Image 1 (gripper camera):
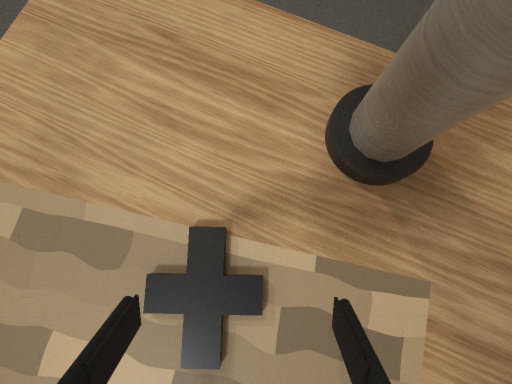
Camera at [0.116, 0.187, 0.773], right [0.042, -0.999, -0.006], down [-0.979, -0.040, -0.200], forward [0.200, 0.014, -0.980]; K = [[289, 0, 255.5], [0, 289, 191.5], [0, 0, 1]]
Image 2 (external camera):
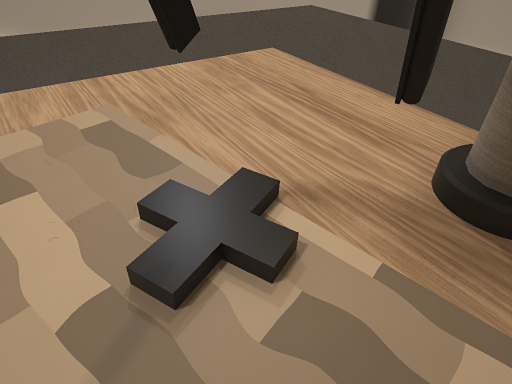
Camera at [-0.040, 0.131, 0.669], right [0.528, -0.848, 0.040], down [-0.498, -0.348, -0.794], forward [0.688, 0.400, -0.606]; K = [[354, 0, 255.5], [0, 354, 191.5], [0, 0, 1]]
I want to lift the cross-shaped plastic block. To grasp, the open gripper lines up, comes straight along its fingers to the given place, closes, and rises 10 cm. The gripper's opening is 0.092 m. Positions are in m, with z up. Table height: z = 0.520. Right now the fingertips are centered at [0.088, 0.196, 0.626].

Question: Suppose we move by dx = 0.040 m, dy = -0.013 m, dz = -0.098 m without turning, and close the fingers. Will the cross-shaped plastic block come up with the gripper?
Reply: No.
